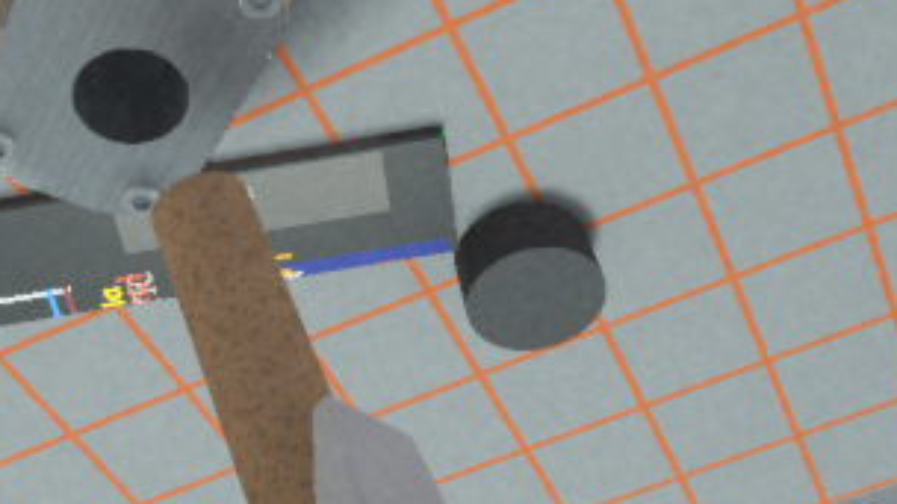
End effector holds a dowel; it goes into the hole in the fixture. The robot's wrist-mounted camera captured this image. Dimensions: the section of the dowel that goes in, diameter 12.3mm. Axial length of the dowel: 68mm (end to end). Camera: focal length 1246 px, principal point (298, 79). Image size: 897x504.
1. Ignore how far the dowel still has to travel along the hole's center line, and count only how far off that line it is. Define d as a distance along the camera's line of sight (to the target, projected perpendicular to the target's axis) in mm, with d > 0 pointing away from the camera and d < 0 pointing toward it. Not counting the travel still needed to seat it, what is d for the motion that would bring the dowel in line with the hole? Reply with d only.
-5.6
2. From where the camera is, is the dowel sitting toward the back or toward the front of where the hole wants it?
back
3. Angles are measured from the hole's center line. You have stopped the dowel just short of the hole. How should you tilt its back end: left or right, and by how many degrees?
Left, 17.3°
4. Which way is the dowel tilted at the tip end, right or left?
Left
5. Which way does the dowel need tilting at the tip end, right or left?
Right
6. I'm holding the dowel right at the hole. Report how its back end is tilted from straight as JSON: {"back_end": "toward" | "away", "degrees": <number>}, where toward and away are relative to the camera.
{"back_end": "away", "degrees": 11.4}
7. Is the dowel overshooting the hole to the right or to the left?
right
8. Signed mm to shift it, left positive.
8.8 mm
